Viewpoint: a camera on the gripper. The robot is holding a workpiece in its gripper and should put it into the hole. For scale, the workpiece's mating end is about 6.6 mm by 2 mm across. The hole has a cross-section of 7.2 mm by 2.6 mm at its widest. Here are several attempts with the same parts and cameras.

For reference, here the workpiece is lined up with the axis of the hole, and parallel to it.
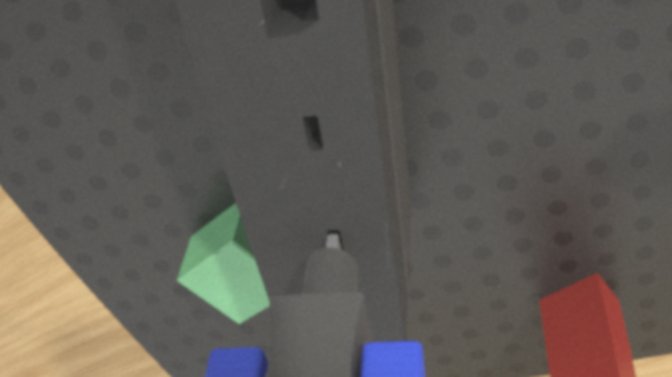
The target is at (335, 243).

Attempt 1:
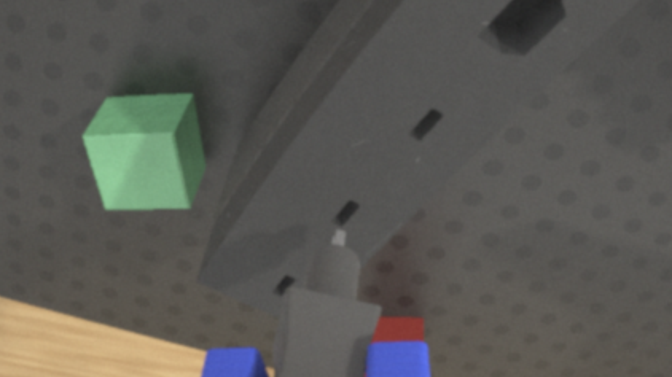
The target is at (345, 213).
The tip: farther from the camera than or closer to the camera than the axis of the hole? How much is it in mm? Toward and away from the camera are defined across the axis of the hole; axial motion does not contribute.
2 mm farther
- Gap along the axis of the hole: 6 mm

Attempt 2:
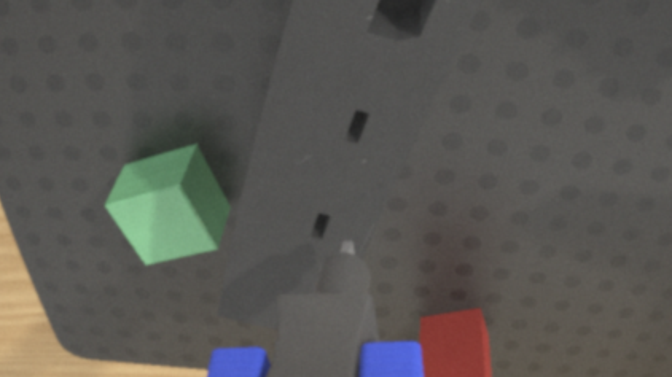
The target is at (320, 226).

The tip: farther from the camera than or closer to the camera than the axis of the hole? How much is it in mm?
2 mm closer
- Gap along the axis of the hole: 9 mm

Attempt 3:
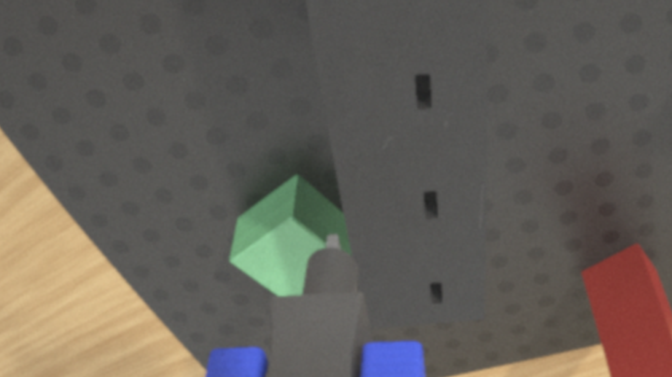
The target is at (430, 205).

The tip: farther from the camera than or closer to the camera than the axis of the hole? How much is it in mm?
5 mm farther
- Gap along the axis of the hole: 6 mm

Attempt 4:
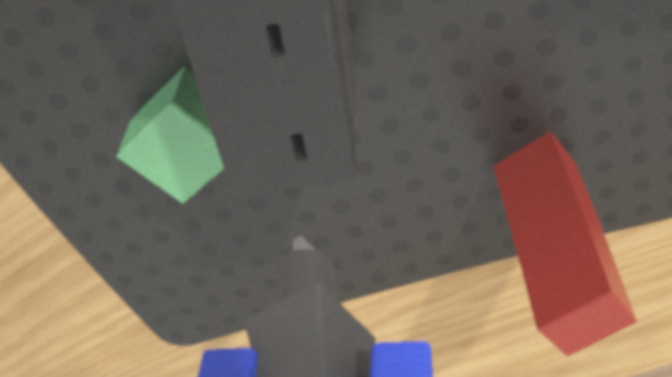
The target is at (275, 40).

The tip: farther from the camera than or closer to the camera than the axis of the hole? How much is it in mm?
32 mm farther
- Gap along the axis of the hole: 23 mm

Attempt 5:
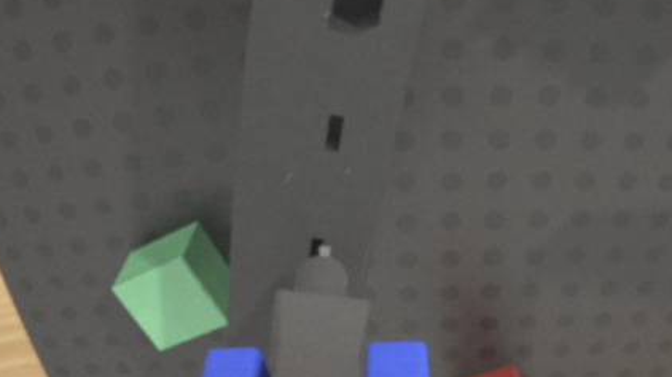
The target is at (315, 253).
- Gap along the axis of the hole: 1 mm
